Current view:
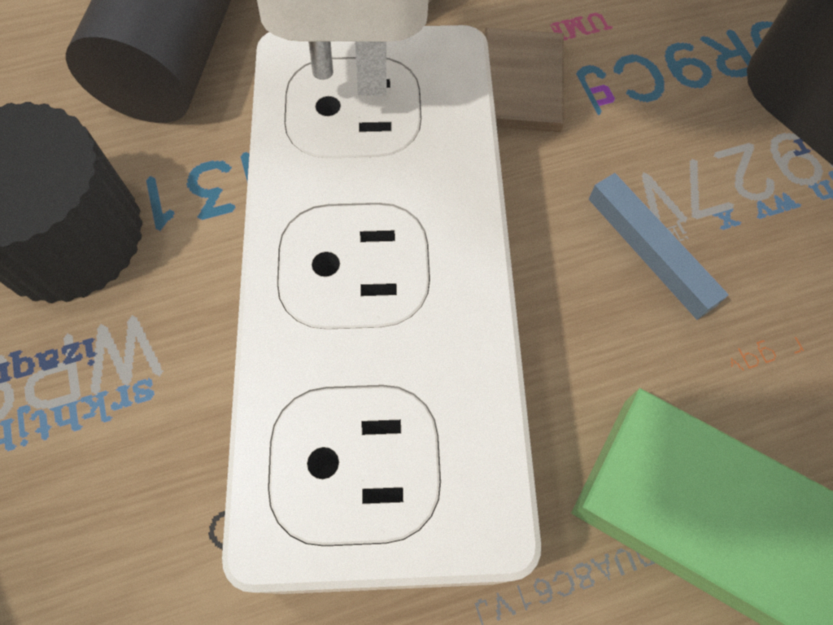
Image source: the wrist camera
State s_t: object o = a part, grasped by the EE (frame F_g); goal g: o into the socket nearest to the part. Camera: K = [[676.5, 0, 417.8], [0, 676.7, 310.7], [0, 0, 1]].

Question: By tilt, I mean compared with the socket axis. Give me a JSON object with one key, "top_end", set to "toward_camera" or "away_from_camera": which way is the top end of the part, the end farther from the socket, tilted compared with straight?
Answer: {"top_end": "away_from_camera"}
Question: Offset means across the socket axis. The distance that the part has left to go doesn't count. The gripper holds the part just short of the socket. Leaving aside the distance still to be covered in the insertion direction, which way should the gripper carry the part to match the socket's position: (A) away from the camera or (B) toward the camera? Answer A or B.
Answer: B
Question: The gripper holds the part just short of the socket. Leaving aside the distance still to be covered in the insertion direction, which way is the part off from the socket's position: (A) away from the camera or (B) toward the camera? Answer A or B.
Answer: A
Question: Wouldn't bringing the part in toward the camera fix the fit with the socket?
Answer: Yes
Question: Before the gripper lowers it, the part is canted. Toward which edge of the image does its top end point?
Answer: Right
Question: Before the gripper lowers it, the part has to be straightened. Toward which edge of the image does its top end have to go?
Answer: Left
